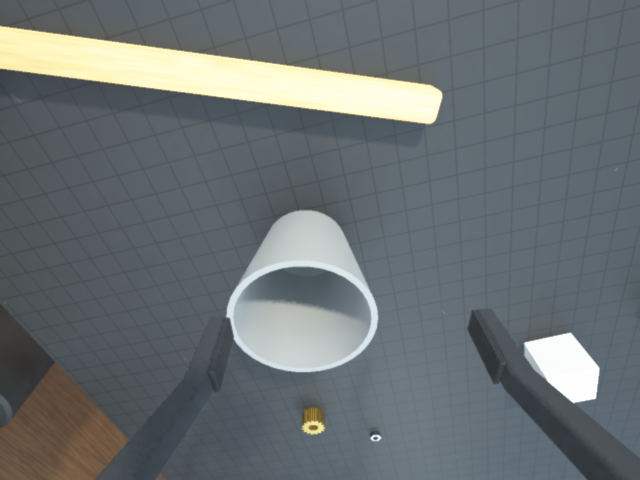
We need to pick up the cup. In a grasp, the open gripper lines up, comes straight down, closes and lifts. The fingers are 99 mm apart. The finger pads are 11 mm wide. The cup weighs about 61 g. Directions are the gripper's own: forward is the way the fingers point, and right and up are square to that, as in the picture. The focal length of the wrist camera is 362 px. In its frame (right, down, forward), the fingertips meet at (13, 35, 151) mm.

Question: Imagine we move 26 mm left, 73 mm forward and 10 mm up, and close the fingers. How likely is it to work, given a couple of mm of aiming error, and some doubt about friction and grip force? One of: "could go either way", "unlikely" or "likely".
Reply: unlikely

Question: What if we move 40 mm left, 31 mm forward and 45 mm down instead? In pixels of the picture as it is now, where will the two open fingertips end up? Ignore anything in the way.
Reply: (183, 347) and (361, 341)

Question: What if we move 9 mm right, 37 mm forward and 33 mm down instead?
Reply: (271, 320) and (450, 314)

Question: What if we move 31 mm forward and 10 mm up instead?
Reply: (241, 264) and (449, 258)

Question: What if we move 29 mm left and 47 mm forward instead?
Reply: (196, 263) and (382, 257)

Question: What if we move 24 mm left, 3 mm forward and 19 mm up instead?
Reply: (165, 288) and (414, 281)

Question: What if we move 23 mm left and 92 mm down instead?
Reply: (217, 448) and (396, 443)

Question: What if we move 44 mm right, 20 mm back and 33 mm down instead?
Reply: (340, 415) and (578, 409)

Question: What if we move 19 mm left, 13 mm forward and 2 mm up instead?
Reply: (194, 302) and (416, 296)
